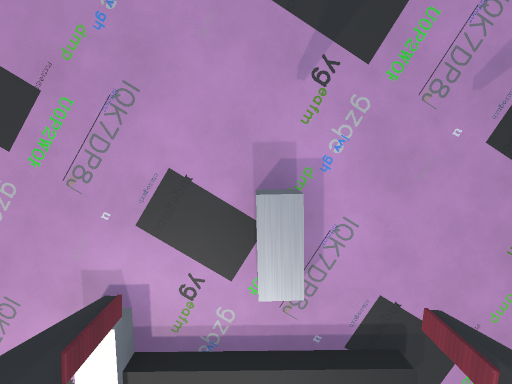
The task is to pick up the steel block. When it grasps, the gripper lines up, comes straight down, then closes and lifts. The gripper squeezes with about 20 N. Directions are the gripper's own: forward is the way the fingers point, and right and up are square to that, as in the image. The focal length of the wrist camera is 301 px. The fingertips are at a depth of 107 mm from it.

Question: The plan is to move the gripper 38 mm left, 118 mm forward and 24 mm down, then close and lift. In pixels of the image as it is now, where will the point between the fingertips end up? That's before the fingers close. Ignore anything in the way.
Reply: (210, 258)

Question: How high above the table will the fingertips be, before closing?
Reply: 15 mm

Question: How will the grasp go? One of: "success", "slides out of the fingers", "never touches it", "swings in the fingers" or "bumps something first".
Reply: bumps something first

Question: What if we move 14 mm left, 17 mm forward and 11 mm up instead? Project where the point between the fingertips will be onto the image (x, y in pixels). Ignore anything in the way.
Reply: (237, 263)

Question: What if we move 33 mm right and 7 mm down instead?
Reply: (363, 333)
